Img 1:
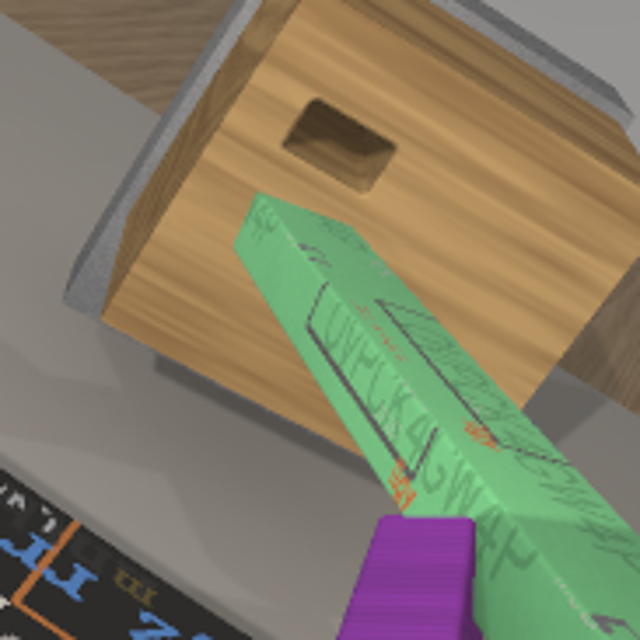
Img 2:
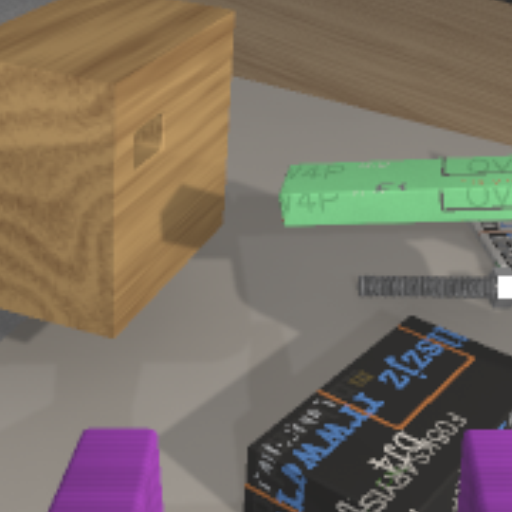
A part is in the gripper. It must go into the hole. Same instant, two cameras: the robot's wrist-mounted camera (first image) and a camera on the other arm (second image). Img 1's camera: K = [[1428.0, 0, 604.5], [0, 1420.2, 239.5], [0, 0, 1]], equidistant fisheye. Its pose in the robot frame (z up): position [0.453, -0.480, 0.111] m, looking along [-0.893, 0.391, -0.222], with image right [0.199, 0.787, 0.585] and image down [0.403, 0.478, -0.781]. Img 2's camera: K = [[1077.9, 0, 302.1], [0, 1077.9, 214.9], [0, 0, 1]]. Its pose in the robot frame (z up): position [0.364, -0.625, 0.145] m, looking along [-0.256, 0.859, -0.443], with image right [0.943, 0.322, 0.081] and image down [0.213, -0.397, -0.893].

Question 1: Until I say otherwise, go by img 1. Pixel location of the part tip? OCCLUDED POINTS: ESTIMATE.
x=292, y=237

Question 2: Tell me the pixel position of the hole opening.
x=340, y=148

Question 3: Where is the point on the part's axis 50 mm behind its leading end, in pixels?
x=439, y=426

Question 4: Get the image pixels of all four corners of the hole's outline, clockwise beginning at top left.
x=314, y=97, x=399, y=149, x=365, y=198, x=280, y=148

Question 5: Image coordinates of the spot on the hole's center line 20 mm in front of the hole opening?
x=345, y=206

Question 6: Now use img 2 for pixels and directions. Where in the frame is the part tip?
x=286, y=195

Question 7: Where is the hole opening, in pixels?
x=149, y=141

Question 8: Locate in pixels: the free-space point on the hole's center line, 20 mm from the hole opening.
x=240, y=161

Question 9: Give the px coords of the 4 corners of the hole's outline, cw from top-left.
x=134, y=133, x=164, y=112, x=163, y=149, x=134, y=172

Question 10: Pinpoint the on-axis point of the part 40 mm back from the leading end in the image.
x=497, y=187

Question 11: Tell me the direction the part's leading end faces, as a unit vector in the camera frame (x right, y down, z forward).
[-0.98, 0.03, 0.21]

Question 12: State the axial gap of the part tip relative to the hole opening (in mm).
32.1 mm

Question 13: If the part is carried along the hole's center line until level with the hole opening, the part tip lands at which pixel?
x=136, y=161

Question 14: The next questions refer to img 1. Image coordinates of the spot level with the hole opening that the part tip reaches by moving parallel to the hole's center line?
x=293, y=139

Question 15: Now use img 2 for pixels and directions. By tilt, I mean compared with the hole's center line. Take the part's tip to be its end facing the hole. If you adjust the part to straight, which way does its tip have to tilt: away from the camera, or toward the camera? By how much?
Away from the camera, 3 degrees

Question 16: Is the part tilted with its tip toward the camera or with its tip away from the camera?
It's tilted 3° with its tip toward the camera.

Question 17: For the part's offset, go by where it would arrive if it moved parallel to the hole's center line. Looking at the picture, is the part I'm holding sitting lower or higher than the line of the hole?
lower

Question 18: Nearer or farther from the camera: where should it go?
farther

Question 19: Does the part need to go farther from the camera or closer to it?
Farther from the camera, by 4.5 mm.

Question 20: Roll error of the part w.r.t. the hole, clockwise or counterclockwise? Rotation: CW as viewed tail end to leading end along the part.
Counterclockwise

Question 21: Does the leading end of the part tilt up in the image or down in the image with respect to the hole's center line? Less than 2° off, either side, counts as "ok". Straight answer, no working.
Down

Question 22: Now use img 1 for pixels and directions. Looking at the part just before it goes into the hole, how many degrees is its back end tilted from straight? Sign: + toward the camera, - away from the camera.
+5°

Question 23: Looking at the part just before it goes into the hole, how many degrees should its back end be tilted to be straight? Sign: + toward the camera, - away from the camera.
-5°

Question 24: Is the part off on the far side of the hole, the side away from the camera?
No
